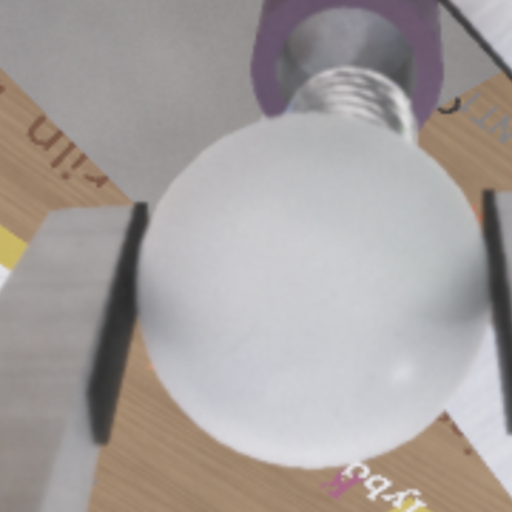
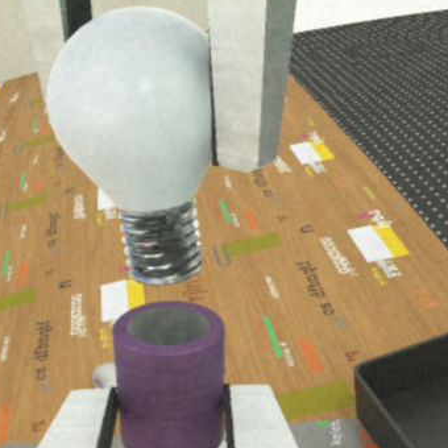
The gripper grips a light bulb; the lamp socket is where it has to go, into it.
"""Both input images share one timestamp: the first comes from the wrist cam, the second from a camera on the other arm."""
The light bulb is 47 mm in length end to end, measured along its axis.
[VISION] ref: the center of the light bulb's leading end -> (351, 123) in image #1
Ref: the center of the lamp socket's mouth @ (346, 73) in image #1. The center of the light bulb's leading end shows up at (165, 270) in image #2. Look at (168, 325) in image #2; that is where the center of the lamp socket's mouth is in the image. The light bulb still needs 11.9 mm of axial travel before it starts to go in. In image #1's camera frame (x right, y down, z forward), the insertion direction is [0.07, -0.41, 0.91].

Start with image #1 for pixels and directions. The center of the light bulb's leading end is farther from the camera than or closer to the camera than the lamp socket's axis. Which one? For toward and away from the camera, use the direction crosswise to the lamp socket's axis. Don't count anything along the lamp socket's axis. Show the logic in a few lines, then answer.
Image #1: leading end at (351, 123), lamp socket at (346, 73)
Image #2: leading end at (165, 270), lamp socket at (168, 325)
Let g be the gap along the axis, d the offset away from image #1's camera, and s the offset to the right in image #1
s ≈ 0.8 mm
In image #1 it looks 5.2 mm out along the axis: 0.38 g + 0.92 d - 0.01 s = 5.2
In image #2 it looks 9.9 mm out along the axis: 0.88 g - 0.32 d - 0.36 s = 9.9
Solving: g = 11.9 mm, d = 0.8 mm
=> farther

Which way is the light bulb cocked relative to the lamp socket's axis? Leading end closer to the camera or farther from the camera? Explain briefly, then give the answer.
If it were straight, the light bulb would be seen about 24° from end-on
It's seen about 28° from end-on
Its back end leans 28 - 24 = 4° farther from the camera, so its leading end points closer to the camera
=> closer

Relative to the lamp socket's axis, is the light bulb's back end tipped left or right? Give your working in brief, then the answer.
Leading end at (351, 123)
30 mm back along its center line: (316, 277)
If it were straight, that would be at (344, 263)
The difference has a component of 26.7 px left
At about 11.31 px/mm, that's 26.7 / 11.31 = 2.4 mm
Its back end leans asin(2.4 / 30) = 5° that way, so its leading end points right
=> left
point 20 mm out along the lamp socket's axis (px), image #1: (342, 150)
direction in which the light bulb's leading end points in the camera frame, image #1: [0.15, -0.46, 0.88]
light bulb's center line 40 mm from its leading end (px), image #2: (133, 52)
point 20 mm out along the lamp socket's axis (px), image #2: (164, 227)
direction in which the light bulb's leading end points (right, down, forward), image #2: [0.14, 0.86, 0.49]
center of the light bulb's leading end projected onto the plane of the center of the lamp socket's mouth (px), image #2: (168, 327)
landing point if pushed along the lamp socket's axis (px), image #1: (353, 79)

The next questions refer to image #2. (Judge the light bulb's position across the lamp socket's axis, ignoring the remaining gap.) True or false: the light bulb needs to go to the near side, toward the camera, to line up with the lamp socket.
False

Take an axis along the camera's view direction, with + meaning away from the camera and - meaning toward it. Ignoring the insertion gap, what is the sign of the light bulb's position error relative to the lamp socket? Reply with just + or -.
-
